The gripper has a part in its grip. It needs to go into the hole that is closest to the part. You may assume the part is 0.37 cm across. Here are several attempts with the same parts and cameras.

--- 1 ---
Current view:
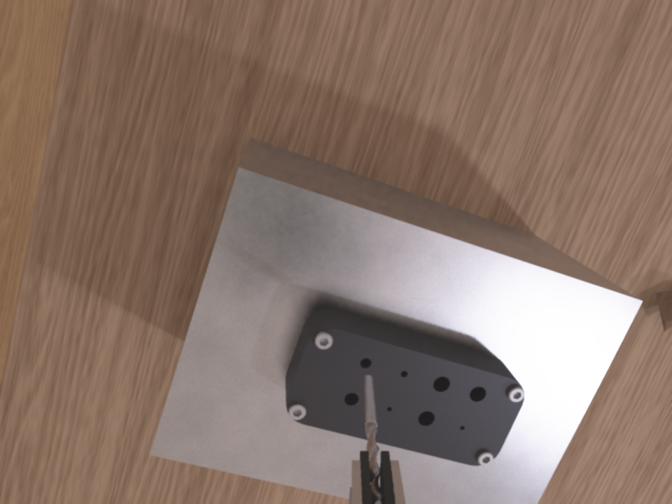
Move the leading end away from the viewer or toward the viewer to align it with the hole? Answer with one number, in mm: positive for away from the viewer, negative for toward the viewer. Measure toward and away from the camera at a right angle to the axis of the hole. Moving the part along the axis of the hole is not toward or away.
4.9
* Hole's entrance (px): [365, 363]
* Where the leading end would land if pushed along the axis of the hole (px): [360, 353]
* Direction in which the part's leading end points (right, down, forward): [0.00, -0.30, 0.95]

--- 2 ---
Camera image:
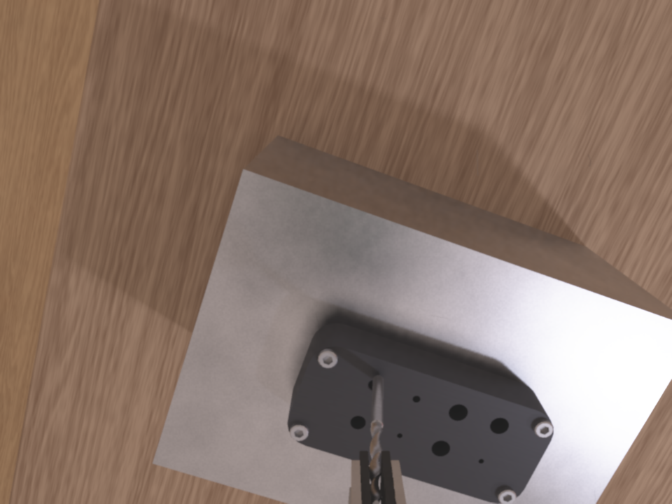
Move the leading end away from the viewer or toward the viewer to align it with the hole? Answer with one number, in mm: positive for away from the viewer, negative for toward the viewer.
3.2
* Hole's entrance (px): [373, 385]
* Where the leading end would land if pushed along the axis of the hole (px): [378, 377]
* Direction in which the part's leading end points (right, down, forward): [0.07, -0.30, 0.95]

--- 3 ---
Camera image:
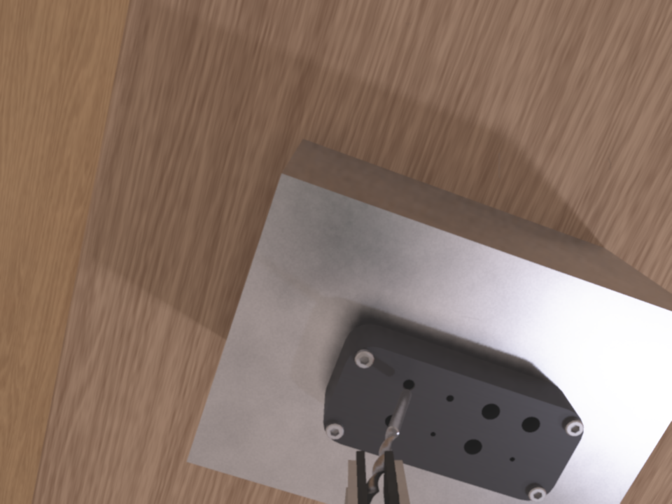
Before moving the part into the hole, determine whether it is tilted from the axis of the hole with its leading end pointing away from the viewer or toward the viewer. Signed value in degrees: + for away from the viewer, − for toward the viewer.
8.9
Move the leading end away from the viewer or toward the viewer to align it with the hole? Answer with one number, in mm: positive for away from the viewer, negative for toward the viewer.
1.1
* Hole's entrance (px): [408, 385]
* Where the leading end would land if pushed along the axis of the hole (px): [404, 383]
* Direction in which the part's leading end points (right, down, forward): [0.26, -0.19, 0.95]

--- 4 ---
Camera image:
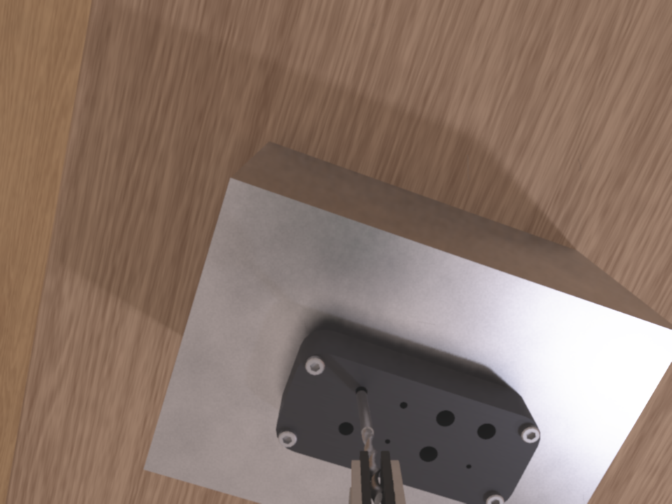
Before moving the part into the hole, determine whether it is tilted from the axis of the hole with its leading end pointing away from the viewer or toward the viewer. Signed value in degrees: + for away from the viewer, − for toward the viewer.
7.5
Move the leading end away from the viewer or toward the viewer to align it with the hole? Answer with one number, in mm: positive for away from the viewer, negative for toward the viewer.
0.0
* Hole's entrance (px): [361, 391]
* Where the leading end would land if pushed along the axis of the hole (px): [361, 391]
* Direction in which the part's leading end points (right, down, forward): [-0.04, -0.17, 0.98]

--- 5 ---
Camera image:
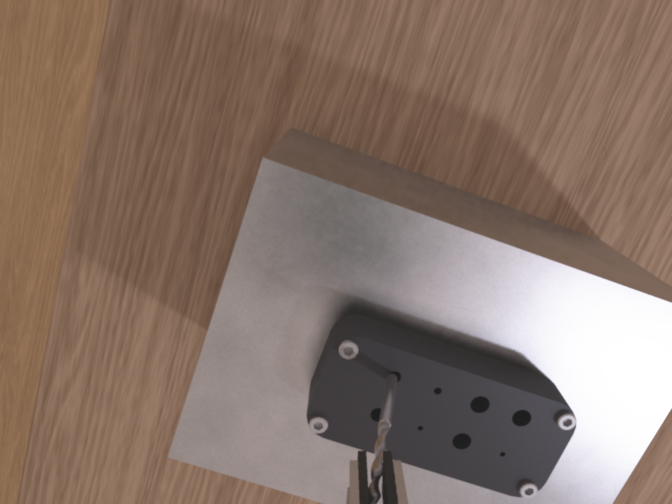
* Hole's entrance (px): [394, 377]
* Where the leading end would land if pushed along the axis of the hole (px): [391, 377]
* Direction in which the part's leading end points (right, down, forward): [0.16, -0.32, 0.94]

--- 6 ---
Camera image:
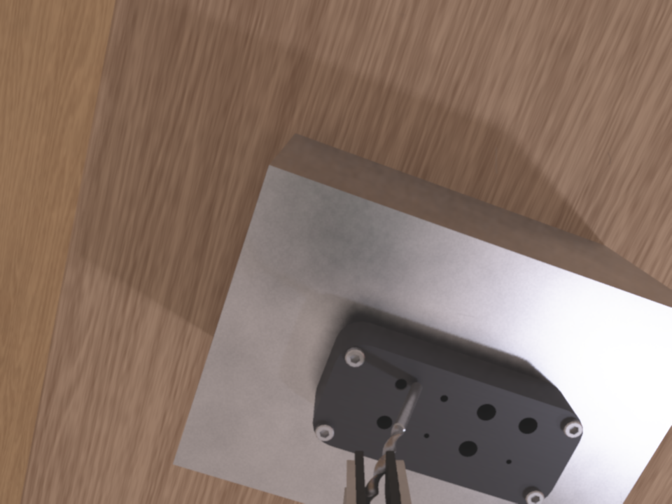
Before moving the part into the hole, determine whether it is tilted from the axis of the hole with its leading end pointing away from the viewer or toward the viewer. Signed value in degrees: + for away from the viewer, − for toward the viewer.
5.6
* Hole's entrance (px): [401, 384]
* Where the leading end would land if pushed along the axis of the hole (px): [416, 384]
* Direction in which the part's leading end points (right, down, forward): [0.33, -0.26, 0.91]
